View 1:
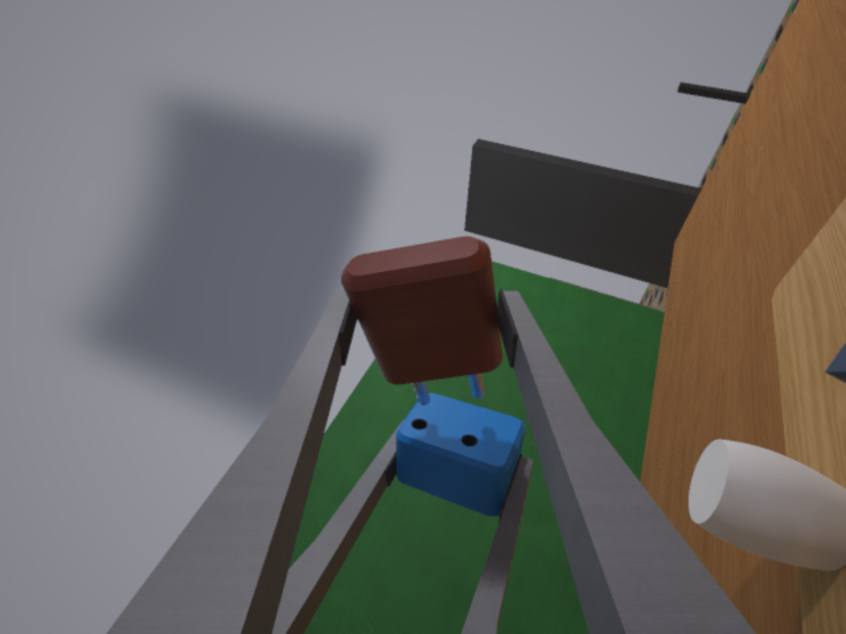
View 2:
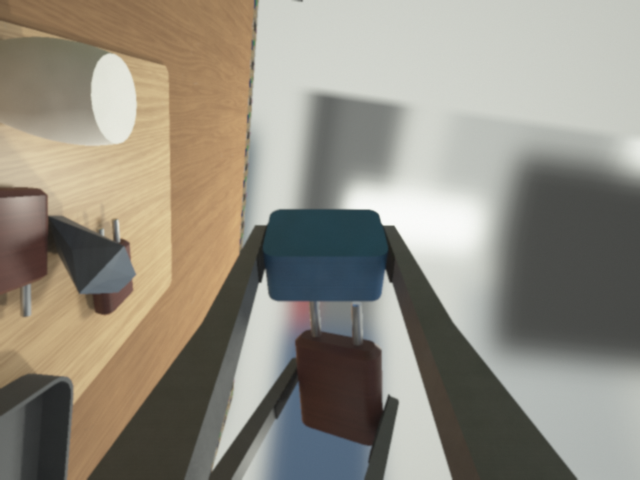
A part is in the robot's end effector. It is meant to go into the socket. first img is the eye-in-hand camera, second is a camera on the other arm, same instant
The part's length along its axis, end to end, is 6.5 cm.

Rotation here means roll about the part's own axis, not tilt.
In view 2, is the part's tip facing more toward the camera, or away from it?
Toward
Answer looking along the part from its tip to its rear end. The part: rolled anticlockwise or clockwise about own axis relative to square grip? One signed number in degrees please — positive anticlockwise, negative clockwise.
-1.9
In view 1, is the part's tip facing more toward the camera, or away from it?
Away
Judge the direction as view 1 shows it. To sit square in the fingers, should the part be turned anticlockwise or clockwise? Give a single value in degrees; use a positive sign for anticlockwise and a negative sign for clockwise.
-1.9
